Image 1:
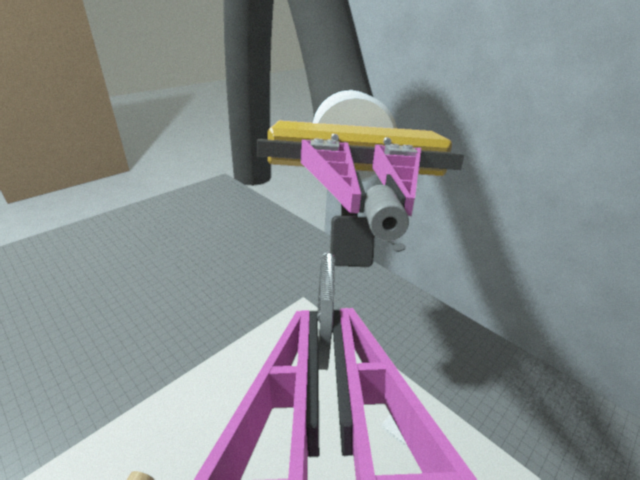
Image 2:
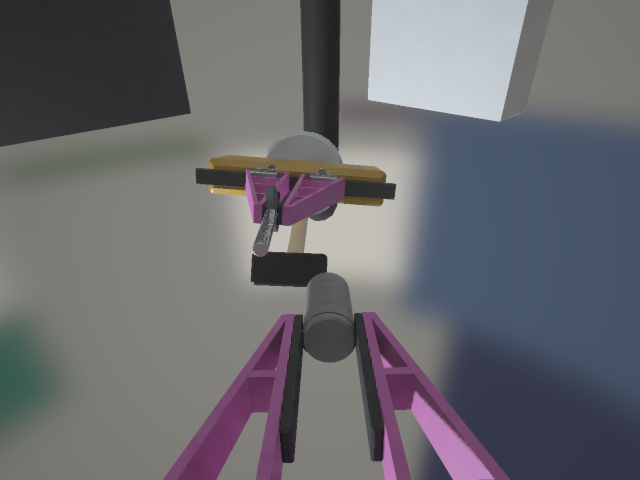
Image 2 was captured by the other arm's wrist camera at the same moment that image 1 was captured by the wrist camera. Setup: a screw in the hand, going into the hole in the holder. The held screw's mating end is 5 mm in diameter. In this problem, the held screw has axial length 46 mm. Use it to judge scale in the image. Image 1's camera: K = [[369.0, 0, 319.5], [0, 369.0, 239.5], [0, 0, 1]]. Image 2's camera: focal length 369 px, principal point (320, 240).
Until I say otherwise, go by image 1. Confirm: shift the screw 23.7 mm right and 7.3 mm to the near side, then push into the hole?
Not yet. Swing the screw's back end 2° right and 4° to the near side, pivoting on its tip. Then make that move, and guide it straight in.
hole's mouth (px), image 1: (389, 223)
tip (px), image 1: (327, 258)
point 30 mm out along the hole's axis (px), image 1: (407, 263)
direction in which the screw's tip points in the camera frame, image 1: [0.04, -0.47, 0.88]
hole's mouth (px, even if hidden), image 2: (327, 291)
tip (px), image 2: (260, 249)
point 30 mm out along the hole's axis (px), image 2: (326, 255)
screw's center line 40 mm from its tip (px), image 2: (273, 208)
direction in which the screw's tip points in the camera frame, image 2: [0.01, 0.40, -0.92]
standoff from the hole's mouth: 2.4 mm
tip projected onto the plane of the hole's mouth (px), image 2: (258, 252)
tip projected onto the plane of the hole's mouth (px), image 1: (327, 255)

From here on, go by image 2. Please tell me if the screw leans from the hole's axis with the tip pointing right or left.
right

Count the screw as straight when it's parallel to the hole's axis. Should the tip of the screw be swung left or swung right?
It should be swung left.
